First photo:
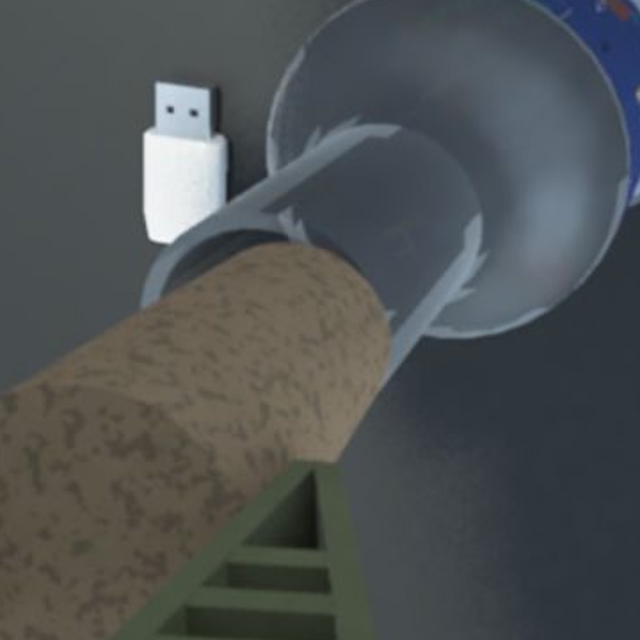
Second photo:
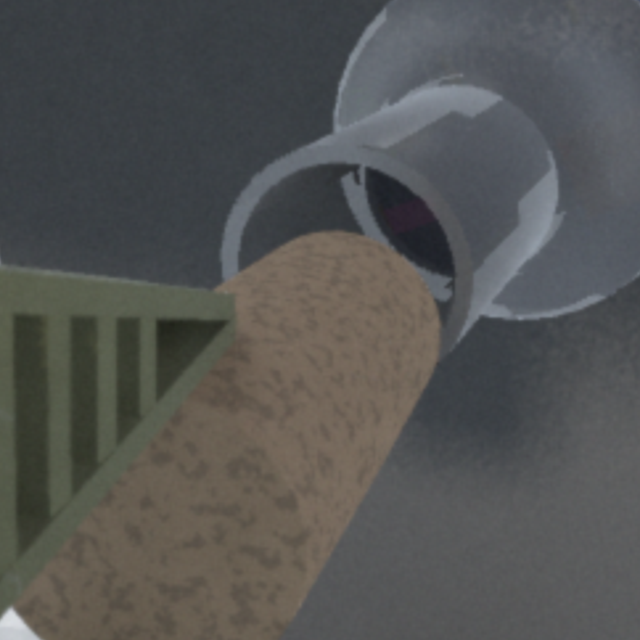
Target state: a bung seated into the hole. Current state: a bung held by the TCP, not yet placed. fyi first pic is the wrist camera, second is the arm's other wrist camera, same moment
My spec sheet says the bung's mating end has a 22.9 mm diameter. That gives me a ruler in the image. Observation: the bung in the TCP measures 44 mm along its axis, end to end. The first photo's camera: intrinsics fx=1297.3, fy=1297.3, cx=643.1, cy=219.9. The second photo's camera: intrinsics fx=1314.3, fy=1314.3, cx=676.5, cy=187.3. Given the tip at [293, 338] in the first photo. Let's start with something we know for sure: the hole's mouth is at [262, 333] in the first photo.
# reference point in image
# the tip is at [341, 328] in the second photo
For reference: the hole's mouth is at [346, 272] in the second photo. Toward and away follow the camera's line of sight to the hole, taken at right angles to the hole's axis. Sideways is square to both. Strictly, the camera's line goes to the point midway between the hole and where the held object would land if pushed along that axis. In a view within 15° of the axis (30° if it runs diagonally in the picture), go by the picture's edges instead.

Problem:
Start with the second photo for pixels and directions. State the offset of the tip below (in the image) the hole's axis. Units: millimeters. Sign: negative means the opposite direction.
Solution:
4.9
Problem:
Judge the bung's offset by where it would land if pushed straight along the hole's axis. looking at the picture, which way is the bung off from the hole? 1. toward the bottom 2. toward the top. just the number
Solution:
1
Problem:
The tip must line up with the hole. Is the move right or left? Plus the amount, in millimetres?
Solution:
Left, 0.6 mm
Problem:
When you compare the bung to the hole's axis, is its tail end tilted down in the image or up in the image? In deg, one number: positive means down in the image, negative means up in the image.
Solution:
2
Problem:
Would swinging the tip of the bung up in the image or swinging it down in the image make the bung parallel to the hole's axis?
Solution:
Down
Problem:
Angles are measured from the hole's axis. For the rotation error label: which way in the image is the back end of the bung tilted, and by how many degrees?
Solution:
Right, 2°
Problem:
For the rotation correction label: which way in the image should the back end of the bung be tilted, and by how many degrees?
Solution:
Left, 2°
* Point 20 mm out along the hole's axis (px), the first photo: [179, 410]
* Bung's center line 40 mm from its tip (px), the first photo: [112, 515]
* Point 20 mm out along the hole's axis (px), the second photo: [268, 333]
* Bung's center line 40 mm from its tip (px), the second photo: [167, 514]
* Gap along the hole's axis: 3.6 mm
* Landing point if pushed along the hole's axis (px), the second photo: [353, 317]
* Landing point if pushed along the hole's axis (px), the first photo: [305, 326]
